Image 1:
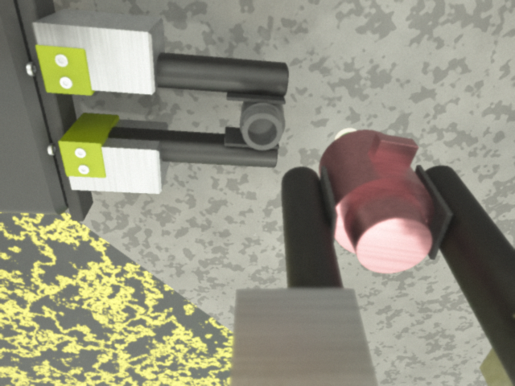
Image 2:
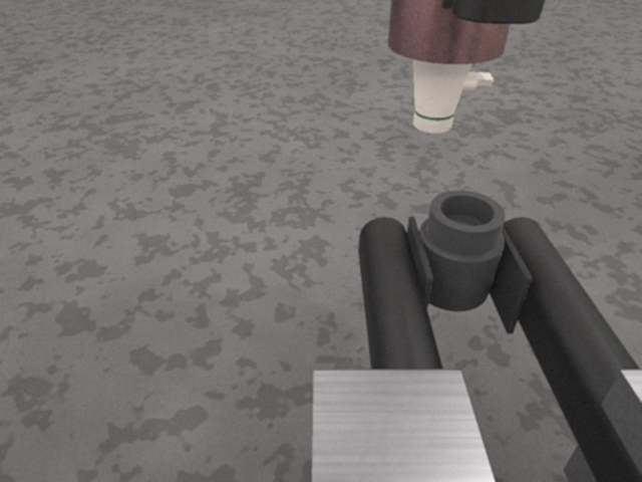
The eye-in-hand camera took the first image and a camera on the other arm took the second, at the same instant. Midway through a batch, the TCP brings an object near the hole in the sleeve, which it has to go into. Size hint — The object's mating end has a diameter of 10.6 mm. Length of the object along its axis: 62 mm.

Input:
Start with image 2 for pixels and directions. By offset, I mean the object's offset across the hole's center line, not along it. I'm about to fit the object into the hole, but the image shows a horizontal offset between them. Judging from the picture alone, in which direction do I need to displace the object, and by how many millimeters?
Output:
Right, 12 mm.
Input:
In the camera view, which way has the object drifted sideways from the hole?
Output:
To the left
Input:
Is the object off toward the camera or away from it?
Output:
away
